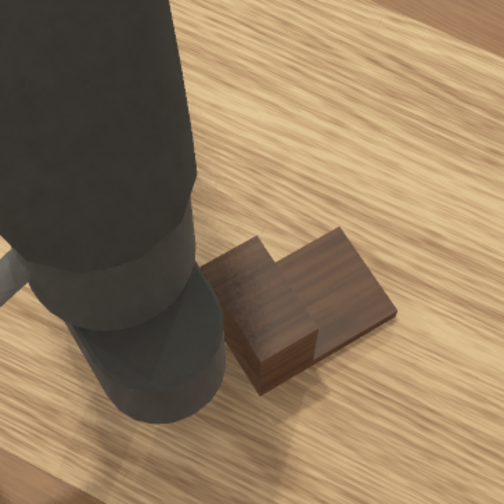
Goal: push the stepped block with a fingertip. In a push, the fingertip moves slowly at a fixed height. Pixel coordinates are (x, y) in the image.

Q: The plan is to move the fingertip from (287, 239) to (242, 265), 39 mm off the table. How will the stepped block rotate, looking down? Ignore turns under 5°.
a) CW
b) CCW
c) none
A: b
